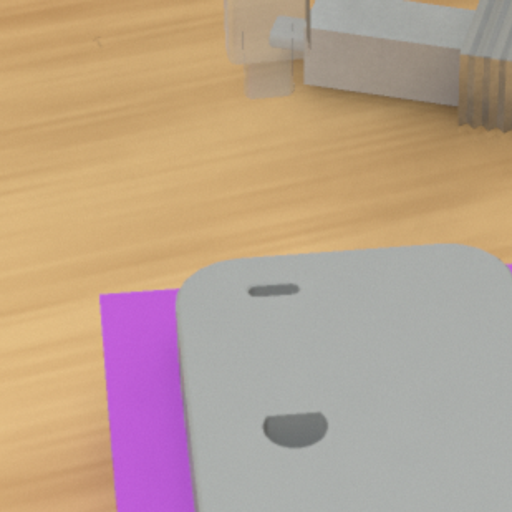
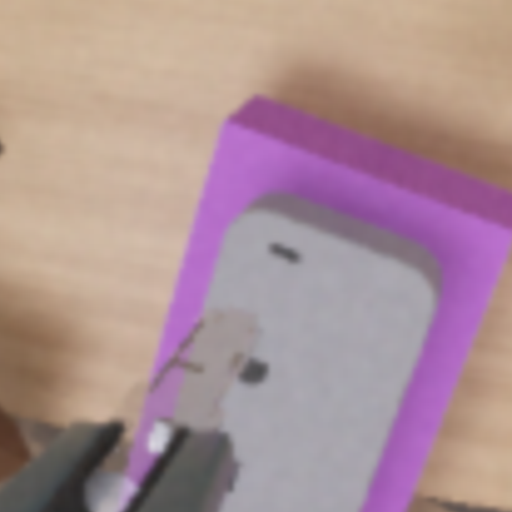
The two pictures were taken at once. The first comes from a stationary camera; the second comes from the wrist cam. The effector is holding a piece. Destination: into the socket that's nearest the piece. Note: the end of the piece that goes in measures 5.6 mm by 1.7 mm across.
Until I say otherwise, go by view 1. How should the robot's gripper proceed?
Turn the piece 2.8° clockwise, as seen from its back end. Then push it straight in.
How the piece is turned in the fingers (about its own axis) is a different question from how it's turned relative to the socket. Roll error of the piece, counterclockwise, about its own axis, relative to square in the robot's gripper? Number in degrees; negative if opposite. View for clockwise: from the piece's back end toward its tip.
-18.1
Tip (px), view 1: [269, 93]
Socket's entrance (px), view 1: [273, 288]
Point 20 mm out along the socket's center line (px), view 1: [270, 153]
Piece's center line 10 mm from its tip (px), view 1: [267, 19]
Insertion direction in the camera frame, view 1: [-0.03, 0.75, 0.67]
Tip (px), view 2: [242, 313]
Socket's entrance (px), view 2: [285, 253]
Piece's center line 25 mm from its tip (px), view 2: [194, 381]
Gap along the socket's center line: 28 mm
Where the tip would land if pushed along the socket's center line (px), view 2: [285, 253]
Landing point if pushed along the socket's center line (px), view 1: [274, 288]
